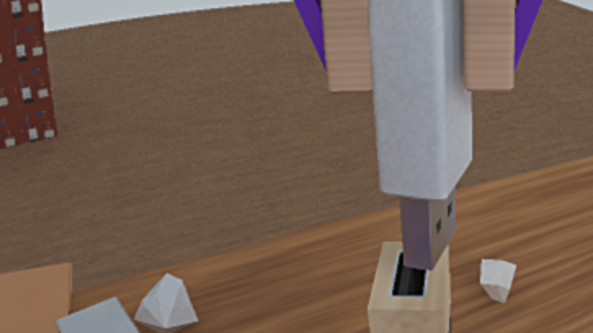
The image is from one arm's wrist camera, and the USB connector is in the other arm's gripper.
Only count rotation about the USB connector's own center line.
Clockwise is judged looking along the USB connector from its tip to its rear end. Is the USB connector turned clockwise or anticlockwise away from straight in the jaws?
anticlockwise
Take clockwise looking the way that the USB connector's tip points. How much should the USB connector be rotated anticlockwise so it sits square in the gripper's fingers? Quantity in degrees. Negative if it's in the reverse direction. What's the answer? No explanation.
15
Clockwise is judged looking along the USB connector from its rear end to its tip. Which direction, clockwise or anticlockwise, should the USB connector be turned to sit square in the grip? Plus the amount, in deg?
15° anticlockwise
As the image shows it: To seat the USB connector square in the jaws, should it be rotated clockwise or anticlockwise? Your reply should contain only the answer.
anticlockwise
